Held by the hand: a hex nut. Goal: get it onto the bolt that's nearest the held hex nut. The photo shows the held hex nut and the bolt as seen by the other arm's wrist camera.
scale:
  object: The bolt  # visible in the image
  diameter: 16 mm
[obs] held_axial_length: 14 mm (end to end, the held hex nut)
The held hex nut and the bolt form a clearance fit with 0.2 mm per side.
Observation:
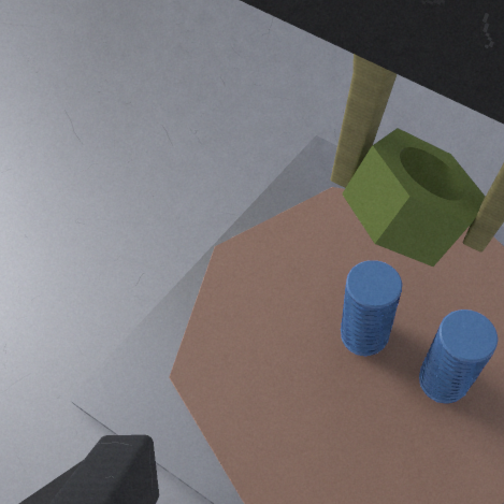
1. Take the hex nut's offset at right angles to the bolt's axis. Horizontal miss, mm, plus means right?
2.6 mm
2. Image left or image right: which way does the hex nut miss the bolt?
Image right
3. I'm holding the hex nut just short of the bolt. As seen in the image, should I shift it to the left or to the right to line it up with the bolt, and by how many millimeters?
To the left, 2.6 mm
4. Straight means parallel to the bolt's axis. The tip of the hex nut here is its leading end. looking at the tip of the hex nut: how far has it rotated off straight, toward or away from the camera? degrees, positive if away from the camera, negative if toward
-18.0°
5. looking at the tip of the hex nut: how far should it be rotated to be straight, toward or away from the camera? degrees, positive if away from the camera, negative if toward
+18.0°
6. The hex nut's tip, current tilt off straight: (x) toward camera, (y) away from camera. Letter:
x
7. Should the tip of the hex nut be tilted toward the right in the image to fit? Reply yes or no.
yes
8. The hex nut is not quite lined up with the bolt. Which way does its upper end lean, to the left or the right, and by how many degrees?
To the right, 21.8°
